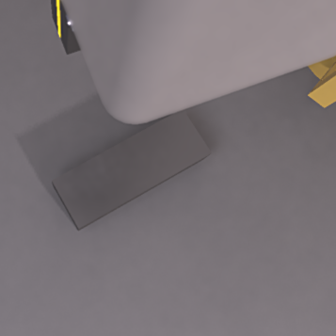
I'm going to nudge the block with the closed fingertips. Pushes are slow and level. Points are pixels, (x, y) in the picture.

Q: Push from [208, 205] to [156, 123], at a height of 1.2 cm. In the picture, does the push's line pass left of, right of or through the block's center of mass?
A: Right of it

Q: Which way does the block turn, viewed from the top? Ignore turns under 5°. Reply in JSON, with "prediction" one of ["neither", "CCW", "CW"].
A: {"prediction": "CCW"}
